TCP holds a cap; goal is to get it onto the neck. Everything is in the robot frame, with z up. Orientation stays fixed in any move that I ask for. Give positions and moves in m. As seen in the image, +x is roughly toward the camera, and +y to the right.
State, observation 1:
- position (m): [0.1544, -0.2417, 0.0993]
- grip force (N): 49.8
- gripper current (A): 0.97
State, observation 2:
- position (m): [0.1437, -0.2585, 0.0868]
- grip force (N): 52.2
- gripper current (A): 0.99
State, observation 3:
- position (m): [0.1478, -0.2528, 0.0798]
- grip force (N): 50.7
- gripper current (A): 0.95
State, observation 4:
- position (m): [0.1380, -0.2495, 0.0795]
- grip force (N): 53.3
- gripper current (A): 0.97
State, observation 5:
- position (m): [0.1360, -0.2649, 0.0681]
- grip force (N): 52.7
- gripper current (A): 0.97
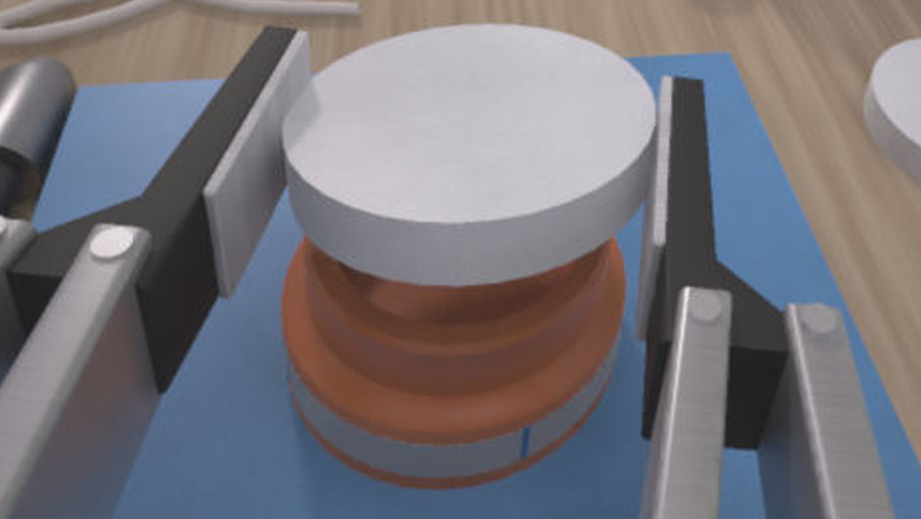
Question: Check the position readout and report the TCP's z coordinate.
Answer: 0.0681 m

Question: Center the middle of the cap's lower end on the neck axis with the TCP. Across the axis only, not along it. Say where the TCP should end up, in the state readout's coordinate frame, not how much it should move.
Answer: [0.1336, -0.2672, 0.0681]

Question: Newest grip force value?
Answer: 52.7 N

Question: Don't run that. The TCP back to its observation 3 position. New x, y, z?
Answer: [0.1478, -0.2528, 0.0798]

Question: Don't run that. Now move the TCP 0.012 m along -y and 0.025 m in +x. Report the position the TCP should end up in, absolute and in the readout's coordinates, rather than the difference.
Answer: [0.1610, -0.2769, 0.0681]
